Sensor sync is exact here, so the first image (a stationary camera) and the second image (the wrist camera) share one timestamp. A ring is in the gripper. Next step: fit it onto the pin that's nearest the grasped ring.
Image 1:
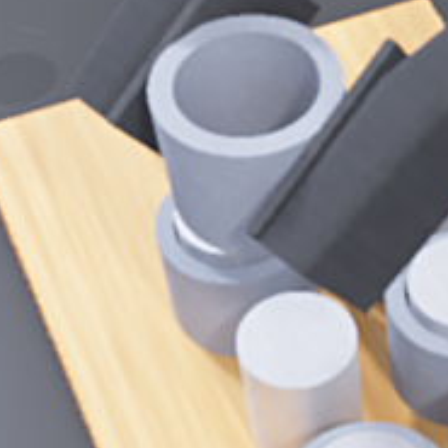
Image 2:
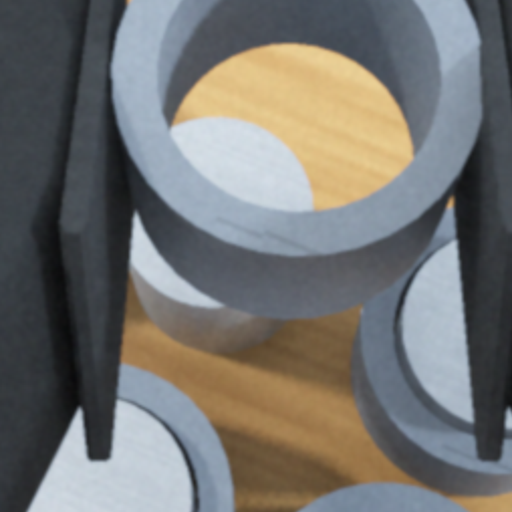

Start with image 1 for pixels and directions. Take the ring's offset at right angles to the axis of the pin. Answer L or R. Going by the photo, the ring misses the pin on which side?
L
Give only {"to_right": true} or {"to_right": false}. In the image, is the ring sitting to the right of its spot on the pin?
{"to_right": false}
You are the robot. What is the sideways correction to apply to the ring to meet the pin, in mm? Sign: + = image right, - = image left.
+1.7 mm
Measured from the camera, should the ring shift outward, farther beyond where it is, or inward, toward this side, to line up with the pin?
Inward
